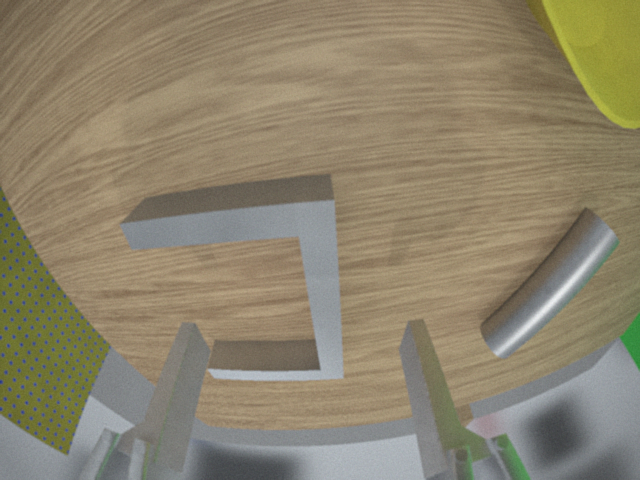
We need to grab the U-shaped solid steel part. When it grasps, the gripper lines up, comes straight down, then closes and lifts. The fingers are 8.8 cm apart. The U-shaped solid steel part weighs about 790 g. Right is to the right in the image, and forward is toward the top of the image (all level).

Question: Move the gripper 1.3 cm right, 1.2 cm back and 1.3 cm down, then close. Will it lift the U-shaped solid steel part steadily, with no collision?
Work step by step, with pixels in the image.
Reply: Open fingertips: (240, 333) and (416, 327)
Their height above the table: 3.1 cm
Way in: clear.
Between the pads: nothing. They close 0.6 cm short of it.
Answer: No.

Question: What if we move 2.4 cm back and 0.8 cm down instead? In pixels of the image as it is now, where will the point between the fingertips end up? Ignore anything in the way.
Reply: (303, 354)
